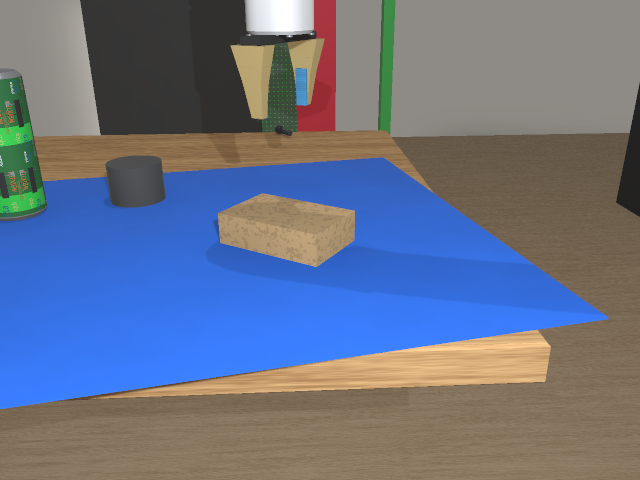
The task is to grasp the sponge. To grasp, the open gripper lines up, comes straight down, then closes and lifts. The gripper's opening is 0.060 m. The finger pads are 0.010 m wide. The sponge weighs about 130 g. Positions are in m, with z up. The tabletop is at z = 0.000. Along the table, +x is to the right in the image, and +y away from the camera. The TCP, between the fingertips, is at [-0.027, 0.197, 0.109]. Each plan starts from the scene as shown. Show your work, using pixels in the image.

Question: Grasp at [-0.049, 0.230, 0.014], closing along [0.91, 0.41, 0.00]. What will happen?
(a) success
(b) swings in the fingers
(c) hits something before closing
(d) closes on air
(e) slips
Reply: Open fingertips: [232, 214] and [294, 205]
Their height above the table: 0.014 m
Way in: clear.
The fingers overlap it by 0.013 m from their tips.
They meet a corner or a slope.
That's too steep for friction to hold.
Answer: e

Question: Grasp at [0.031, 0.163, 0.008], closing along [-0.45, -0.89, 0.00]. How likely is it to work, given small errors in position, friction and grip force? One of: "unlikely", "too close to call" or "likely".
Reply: Open fingertips: [340, 257] and [370, 231]
Their height above the table: 0.008 m
Way in: clear.
Between the pads: nothing. They close 0.007 m to the side of it.
Answer: unlikely
